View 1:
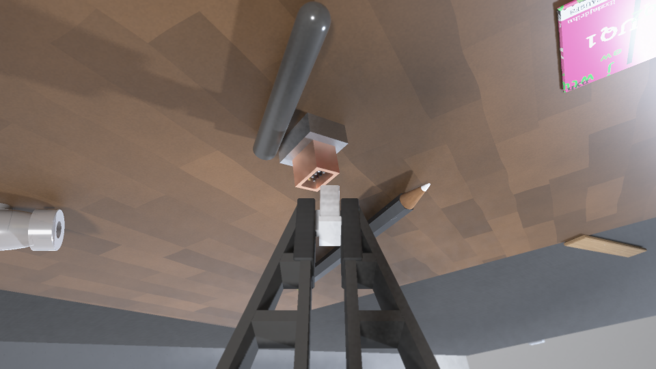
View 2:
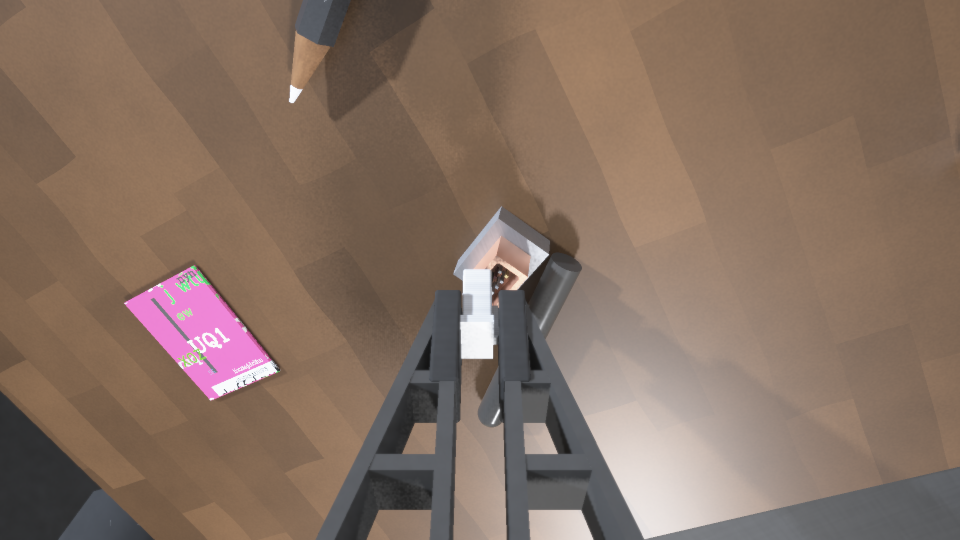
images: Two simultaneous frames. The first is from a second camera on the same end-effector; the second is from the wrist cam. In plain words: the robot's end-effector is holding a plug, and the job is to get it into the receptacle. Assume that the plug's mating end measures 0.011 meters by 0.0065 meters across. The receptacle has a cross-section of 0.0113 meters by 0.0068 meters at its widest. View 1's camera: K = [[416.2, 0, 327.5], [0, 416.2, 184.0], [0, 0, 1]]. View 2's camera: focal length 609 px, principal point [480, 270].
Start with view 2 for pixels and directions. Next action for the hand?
Tilt the plug's tail end 10° left and 14° towards the camera, pivoting on its tip. Roll it 34° clockwise, as seen from its tail end. Move the plug 4.2 mm right and 2.0 mm away from the camera. Then slide it straight in.
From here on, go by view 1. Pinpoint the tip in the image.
[329, 195]
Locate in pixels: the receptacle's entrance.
[317, 180]
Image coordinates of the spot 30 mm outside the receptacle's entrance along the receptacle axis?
[328, 262]
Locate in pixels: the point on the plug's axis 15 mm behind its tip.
[329, 229]
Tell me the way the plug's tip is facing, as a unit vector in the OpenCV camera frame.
[0.00, -0.70, 0.72]
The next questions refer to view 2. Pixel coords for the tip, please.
[477, 285]
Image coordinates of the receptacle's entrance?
[495, 285]
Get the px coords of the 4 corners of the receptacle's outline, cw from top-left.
[497, 262], [520, 277], [493, 308], [471, 293]
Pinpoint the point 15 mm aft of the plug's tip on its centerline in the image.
[477, 333]
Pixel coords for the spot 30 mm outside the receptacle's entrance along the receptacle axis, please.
[479, 358]
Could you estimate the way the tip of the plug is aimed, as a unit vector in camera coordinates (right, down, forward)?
[0.00, -0.70, 0.72]
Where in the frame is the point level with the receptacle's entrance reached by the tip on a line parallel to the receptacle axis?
[480, 274]
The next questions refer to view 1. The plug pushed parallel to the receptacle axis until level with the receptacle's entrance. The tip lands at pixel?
[327, 182]
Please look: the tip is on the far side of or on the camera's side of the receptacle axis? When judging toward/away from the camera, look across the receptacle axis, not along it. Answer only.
far side
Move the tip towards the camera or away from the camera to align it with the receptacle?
towards
